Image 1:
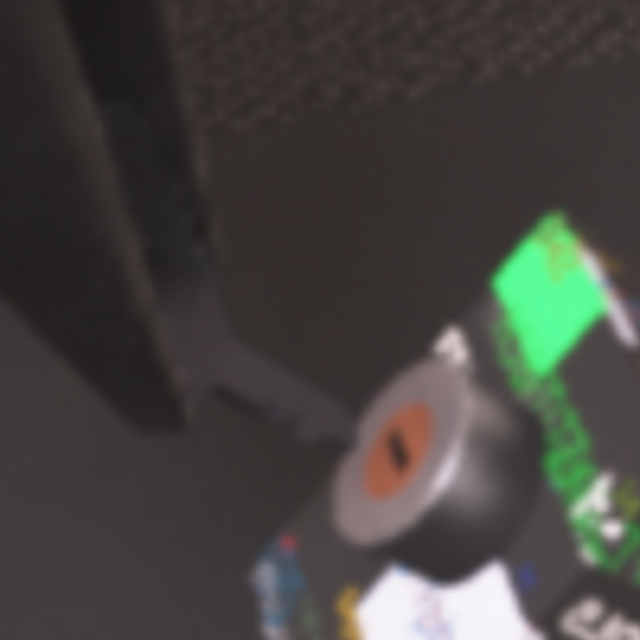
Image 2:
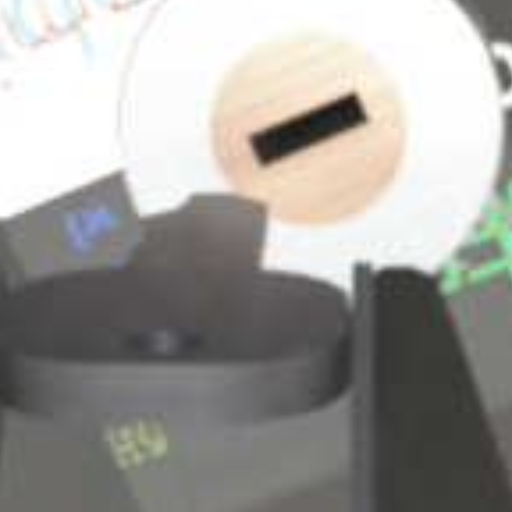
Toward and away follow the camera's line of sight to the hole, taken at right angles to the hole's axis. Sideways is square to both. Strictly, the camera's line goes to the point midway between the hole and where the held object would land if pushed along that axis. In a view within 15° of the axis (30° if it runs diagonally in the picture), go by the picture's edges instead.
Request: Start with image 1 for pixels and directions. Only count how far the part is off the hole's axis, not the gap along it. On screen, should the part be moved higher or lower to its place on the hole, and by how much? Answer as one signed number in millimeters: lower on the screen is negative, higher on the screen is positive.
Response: +2.0 mm
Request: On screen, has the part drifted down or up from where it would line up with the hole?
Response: Down
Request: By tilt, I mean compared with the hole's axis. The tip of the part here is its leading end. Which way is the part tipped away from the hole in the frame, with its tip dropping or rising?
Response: dropping
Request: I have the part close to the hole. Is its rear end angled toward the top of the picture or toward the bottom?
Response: Top
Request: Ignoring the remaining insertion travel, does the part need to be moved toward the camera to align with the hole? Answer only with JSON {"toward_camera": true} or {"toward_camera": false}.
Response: {"toward_camera": false}
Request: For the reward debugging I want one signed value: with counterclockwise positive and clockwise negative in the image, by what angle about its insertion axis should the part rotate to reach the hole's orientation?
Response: 24°
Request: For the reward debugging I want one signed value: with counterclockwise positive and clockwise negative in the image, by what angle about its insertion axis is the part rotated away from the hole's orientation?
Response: -24°
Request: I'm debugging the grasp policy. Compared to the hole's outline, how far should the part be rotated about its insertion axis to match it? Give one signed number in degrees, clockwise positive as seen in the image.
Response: -24°
